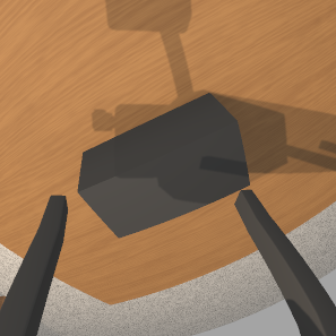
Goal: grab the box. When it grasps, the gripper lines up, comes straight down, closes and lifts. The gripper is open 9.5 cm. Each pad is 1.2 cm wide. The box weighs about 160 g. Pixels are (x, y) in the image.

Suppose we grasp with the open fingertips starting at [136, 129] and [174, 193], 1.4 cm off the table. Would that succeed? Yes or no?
Yes
